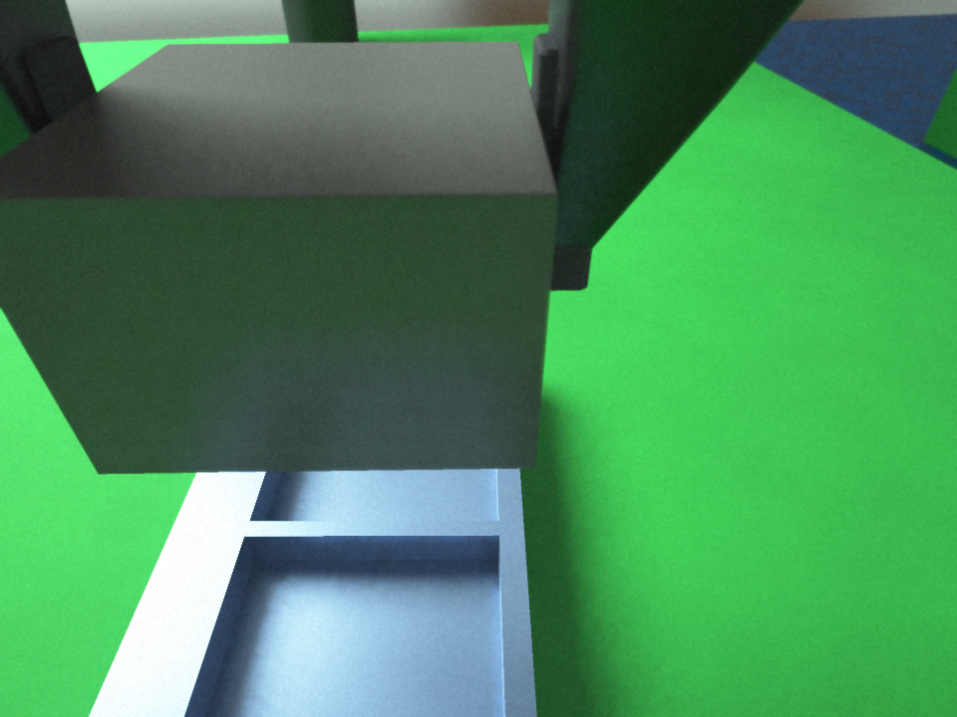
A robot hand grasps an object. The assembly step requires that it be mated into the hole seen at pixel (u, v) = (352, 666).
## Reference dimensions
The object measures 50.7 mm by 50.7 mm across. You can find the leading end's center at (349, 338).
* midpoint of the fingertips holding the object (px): (339, 278)

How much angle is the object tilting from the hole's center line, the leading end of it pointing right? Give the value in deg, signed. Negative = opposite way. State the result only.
0.0

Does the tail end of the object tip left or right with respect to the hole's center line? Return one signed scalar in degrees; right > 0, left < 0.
0.0
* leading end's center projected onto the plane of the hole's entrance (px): (384, 548)
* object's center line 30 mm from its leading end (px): (315, 138)

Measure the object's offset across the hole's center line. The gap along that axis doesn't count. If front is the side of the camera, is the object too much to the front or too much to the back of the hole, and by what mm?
Too much to the back, 21 mm.

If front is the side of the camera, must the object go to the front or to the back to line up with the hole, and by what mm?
To the front, 21 mm.

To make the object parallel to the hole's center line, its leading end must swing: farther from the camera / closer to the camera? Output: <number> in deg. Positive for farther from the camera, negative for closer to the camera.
0.0
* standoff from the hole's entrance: 54 mm

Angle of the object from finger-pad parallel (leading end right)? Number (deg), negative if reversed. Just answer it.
0.0

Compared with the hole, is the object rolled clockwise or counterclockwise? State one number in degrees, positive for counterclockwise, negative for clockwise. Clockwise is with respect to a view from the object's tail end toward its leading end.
0.8

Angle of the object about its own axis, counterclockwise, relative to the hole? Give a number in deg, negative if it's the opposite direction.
0.8
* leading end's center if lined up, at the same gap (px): (294, 458)
